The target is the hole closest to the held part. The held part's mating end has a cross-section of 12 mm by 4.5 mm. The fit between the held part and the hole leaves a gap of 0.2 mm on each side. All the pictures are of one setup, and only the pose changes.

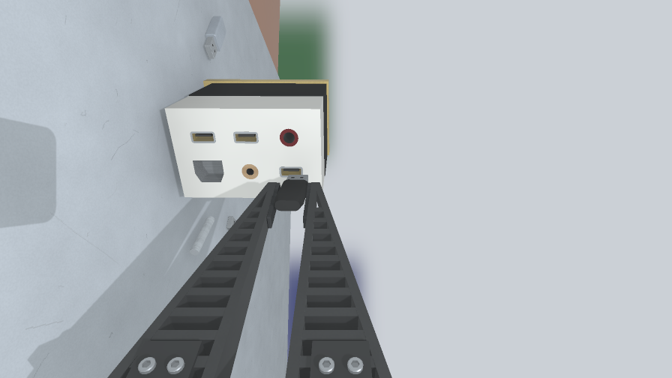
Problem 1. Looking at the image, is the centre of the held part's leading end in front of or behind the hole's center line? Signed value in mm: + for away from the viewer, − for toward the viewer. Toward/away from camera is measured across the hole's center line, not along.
0
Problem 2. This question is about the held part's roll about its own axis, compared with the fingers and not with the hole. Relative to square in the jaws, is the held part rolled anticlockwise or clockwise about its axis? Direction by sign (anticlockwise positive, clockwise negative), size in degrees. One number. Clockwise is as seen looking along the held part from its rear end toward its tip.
-0.2
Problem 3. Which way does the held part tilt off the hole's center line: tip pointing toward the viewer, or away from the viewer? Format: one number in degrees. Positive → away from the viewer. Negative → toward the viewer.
+5.0
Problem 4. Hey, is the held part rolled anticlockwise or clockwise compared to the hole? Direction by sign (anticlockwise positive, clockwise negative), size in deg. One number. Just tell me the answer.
0.0
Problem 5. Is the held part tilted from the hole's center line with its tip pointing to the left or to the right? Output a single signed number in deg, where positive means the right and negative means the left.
+2.6
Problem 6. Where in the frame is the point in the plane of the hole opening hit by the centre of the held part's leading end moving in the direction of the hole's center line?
(299, 175)
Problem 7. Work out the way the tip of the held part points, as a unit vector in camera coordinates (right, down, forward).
[0.03, -0.36, 0.93]

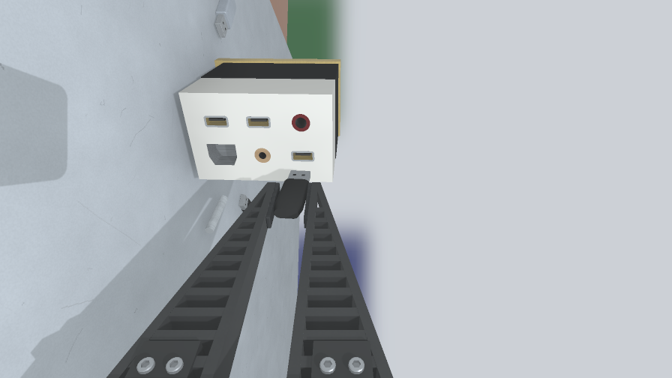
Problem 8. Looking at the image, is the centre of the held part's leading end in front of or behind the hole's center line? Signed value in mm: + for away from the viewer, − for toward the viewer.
+5
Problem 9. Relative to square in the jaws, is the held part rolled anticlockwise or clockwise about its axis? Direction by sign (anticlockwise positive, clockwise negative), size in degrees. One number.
0.0
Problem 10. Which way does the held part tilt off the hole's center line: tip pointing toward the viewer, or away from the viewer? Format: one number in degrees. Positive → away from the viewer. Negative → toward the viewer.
-0.8
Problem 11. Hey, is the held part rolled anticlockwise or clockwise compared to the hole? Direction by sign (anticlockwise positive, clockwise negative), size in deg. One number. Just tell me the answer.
0.0
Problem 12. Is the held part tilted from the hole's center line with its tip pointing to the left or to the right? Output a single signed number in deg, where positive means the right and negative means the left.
+2.4
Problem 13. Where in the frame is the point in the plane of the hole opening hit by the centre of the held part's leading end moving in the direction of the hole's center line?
(303, 164)
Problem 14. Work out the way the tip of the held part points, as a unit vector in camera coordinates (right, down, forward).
[0.09, -0.52, 0.85]
